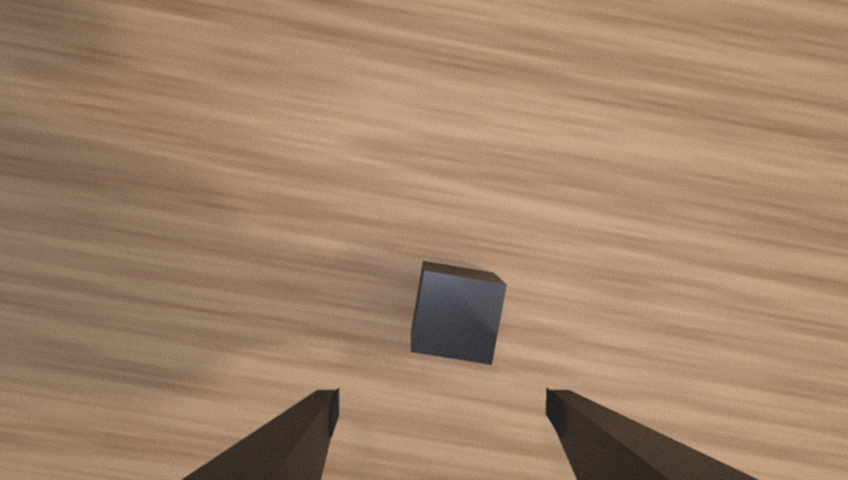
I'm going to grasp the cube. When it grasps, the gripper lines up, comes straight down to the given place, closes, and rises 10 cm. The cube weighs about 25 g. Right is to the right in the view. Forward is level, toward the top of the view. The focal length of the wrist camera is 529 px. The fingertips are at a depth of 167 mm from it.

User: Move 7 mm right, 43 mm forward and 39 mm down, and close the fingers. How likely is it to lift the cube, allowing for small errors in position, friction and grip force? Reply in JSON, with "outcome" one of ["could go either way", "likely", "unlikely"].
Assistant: {"outcome": "unlikely"}
